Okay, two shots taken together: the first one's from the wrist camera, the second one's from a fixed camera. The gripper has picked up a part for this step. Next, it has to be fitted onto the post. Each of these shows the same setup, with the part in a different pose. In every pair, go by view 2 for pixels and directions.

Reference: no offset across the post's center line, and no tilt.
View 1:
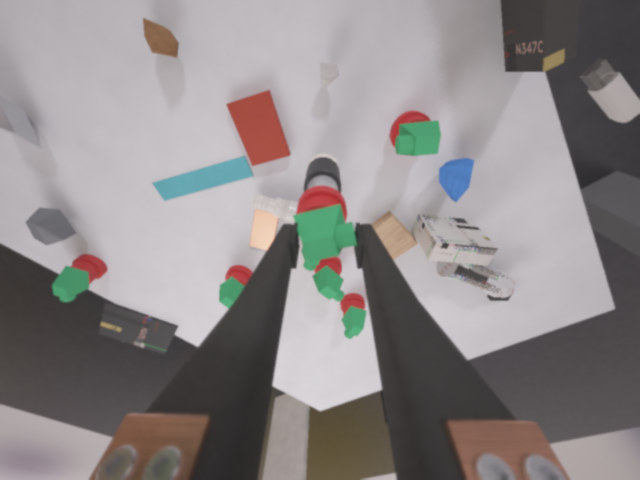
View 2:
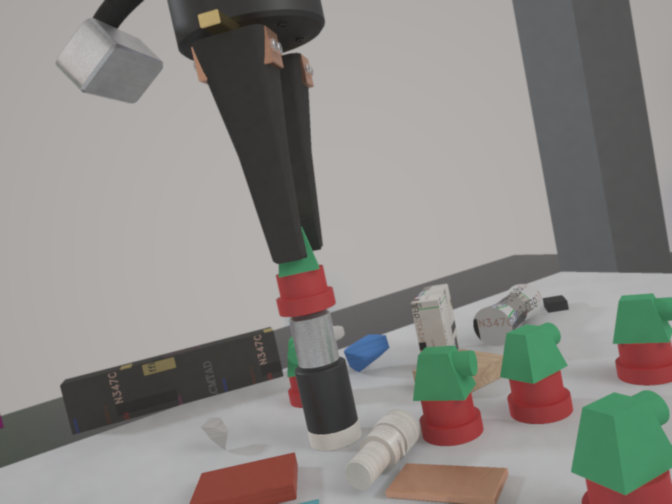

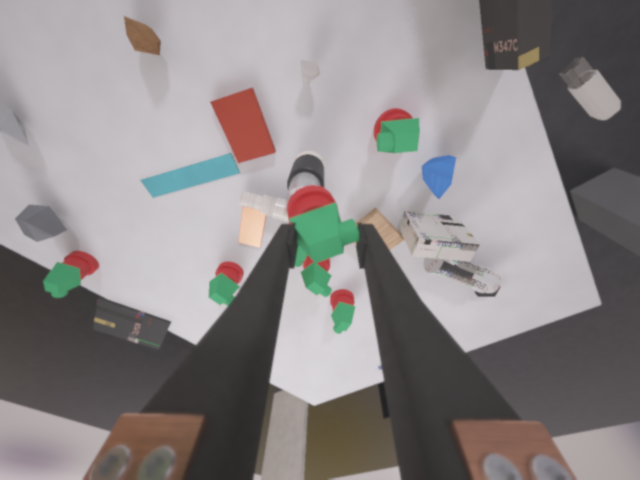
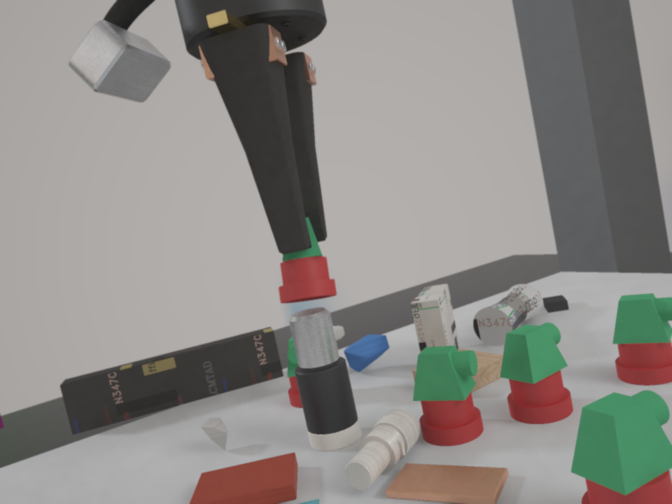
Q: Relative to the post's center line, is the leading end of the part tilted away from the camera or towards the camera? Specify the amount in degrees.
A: towards, 12 deg

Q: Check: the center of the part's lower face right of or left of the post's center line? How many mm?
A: right, 1.7 mm

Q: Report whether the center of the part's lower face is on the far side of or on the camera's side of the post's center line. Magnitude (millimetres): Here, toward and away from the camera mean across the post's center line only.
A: far side, 5.9 mm
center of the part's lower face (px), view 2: (308, 299)
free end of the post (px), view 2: (308, 312)

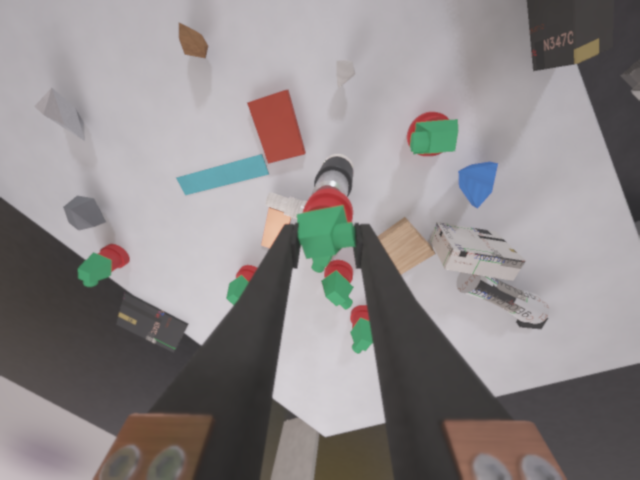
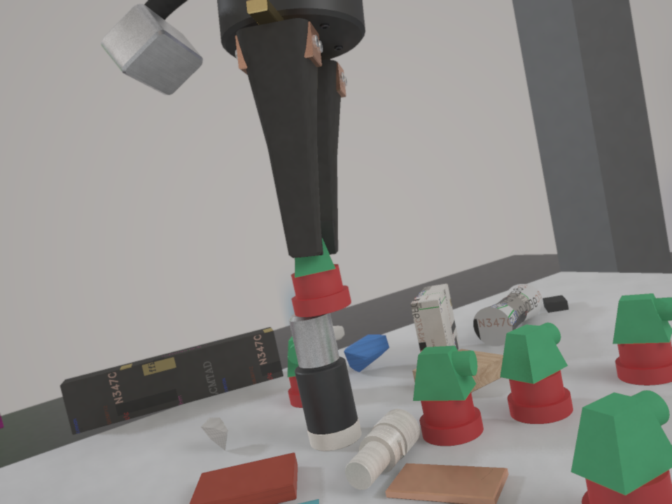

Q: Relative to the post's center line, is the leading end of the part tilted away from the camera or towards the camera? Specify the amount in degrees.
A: away, 1 deg

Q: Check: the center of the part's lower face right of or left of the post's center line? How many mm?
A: right, 8.4 mm

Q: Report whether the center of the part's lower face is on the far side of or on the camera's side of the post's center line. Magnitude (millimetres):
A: camera's side, 1.8 mm
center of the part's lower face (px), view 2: (323, 308)
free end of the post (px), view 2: (308, 312)

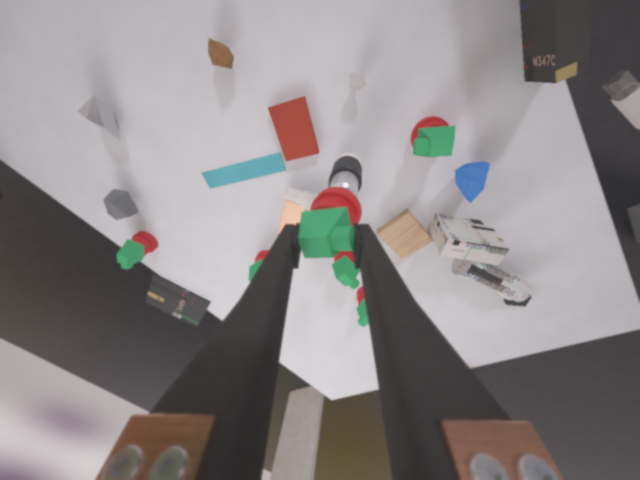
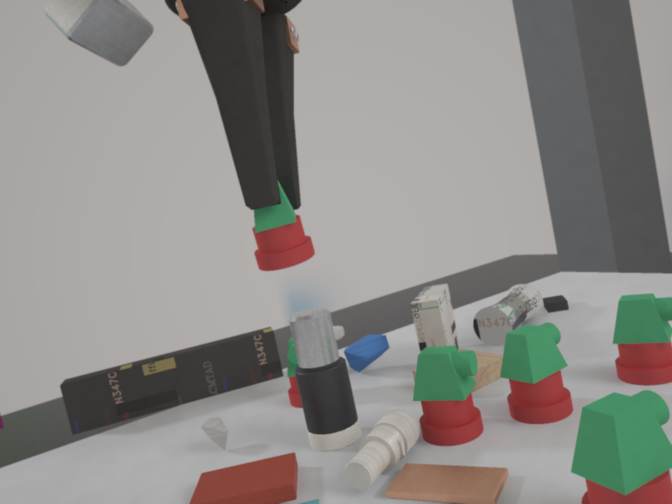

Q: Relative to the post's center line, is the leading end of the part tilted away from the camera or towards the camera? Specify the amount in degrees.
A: away, 9 deg

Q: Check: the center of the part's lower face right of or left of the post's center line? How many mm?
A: left, 5.4 mm

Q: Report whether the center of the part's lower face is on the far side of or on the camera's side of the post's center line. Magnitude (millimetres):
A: far side, 0.7 mm
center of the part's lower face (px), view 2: (287, 260)
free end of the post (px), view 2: (308, 312)

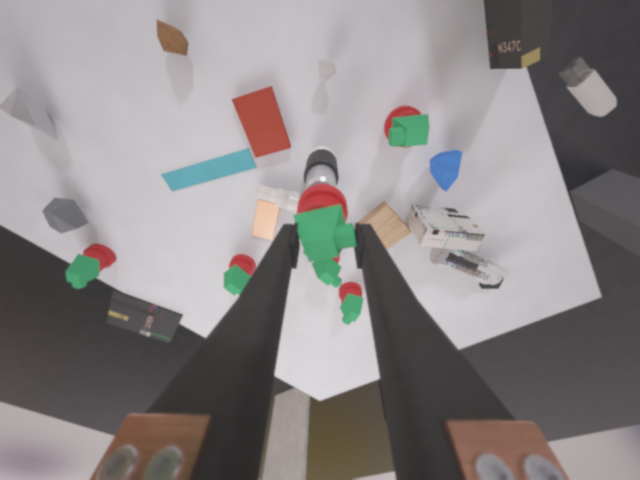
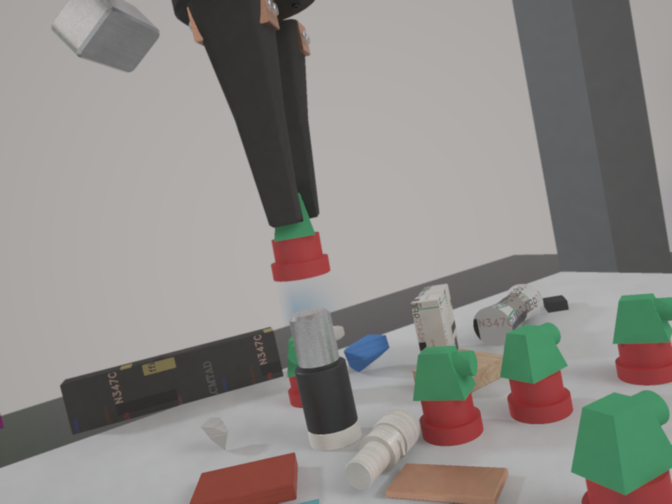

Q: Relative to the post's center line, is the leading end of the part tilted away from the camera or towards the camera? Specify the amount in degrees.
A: away, 1 deg

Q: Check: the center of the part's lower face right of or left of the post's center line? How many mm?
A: right, 0.9 mm

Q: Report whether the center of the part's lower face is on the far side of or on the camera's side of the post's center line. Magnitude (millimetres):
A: far side, 1.7 mm
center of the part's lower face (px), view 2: (302, 275)
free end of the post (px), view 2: (308, 312)

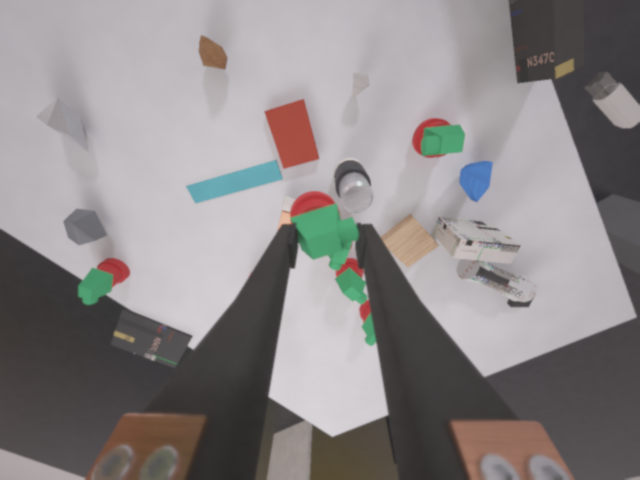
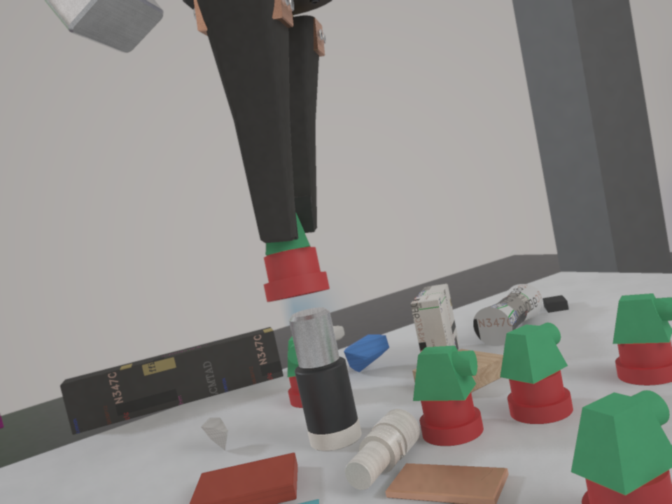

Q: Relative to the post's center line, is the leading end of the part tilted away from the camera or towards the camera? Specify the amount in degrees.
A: towards, 10 deg

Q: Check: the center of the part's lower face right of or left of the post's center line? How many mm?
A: left, 3.2 mm

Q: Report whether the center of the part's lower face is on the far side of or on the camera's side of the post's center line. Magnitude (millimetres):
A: camera's side, 30.3 mm
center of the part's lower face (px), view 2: (298, 295)
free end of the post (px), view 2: (308, 312)
